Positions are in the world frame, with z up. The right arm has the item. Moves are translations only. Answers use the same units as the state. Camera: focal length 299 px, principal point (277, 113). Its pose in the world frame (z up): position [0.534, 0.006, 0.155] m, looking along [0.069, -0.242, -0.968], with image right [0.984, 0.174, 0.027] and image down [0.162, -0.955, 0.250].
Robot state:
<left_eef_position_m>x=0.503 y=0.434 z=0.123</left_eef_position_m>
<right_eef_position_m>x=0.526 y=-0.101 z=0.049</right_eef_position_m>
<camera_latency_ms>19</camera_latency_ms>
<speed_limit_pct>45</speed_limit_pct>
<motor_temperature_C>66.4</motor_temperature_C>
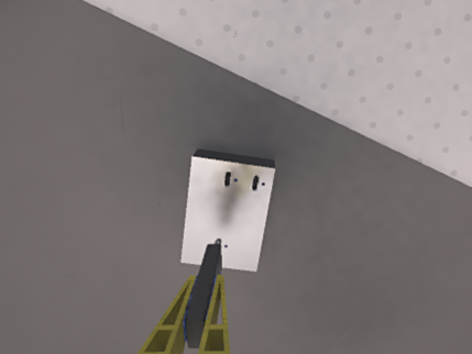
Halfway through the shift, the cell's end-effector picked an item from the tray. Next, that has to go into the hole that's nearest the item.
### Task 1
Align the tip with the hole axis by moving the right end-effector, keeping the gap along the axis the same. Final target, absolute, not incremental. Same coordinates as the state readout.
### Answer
x=0.526 y=-0.110 z=0.049
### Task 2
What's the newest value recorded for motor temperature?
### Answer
66.4 C
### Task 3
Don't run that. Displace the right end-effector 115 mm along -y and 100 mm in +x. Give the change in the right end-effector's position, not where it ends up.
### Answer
x=0.100 y=-0.115 z=0.000
